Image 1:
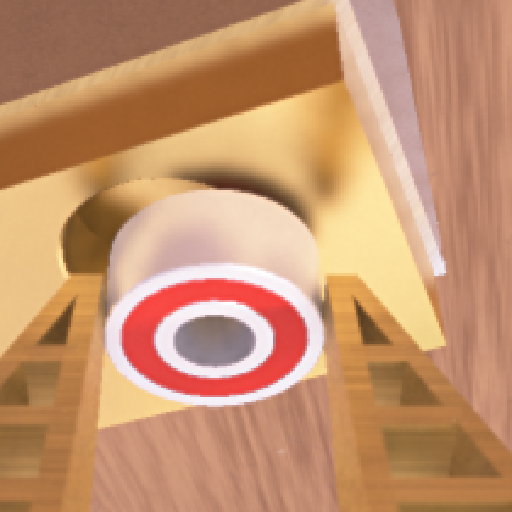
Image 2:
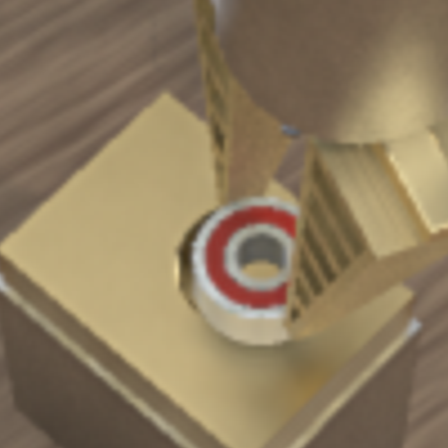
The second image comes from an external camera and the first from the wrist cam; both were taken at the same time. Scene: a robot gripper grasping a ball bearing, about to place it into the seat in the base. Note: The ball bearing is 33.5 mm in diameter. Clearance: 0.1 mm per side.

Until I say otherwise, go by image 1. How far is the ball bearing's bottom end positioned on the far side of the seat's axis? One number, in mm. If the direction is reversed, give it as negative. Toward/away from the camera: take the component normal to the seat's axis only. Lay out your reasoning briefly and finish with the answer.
Image 1: leading end at x=214, y=266, seat at x=165, y=258
Image 2: leading end at x=260, y=284, seat at x=243, y=265
Let g be the gap along the axis, d the offset away from image 1's camera, and s the offset to the right in image 1
s ≈ 8.0 mm
In image 1 it looks 1.0 mm out along the axis: 0.73 g + 0.69 d - 0.02 s = 1.0
In image 2 it looks 4.3 mm across the axis (right is positive): -0.92 d + 0.4 s = 4.3
Solving: g = 2.7 mm, d = -1.2 mm
Answer: -1.2
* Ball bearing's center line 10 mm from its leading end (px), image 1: x=214, y=314
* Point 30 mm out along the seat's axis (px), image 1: x=159, y=409
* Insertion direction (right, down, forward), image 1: [0.00, -0.76, 0.65]
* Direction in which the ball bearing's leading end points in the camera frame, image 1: [0.00, -0.76, 0.65]
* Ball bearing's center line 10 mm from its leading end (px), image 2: x=261, y=266
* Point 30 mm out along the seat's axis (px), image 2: x=244, y=209
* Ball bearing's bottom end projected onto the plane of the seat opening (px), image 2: x=260, y=289
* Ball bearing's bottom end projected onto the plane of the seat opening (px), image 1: x=214, y=254
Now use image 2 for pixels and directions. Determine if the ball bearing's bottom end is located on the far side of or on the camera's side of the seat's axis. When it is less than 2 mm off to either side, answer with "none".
Camera's side
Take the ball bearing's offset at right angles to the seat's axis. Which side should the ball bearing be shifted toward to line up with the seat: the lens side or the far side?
the far side
